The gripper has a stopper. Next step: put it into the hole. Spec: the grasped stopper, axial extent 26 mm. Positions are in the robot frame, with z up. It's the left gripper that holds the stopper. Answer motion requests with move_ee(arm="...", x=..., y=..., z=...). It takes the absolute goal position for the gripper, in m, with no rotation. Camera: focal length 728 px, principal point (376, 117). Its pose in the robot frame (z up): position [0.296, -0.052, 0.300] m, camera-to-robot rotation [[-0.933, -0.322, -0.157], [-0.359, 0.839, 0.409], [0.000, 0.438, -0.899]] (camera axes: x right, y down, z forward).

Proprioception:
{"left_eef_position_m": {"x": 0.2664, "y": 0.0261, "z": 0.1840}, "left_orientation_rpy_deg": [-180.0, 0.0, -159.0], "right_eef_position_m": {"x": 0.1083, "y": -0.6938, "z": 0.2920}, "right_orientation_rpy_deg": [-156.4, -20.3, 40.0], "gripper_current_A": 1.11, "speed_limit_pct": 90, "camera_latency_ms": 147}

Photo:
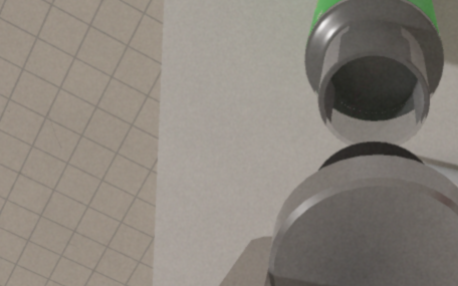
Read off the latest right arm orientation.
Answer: [-156.4, -20.3, 40.0]
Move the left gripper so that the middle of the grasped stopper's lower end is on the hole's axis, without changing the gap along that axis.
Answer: move_ee(arm="left", x=0.2647, y=0.0304, z=0.1840)
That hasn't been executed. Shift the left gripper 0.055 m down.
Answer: move_ee(arm="left", x=0.2664, y=0.0261, z=0.1290)
